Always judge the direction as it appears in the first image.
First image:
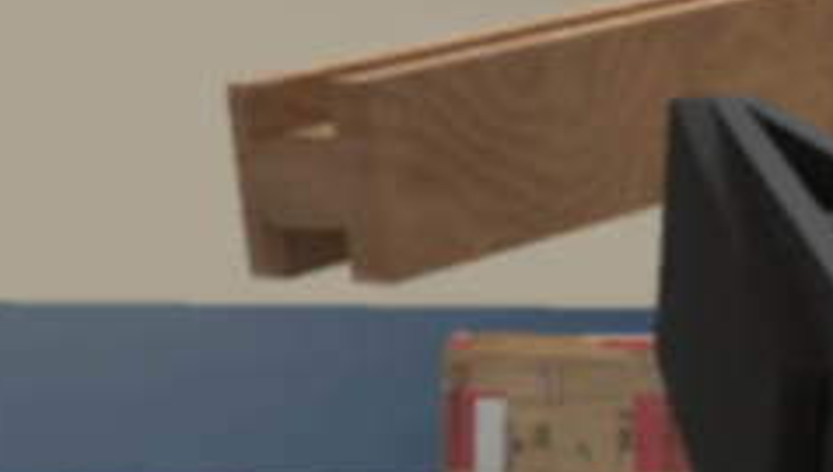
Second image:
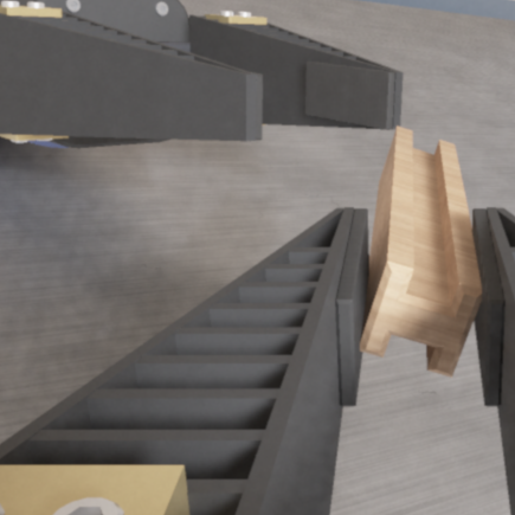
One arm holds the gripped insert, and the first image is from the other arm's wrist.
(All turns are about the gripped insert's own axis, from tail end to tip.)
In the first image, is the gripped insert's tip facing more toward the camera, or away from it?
toward
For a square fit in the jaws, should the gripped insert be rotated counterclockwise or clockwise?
clockwise
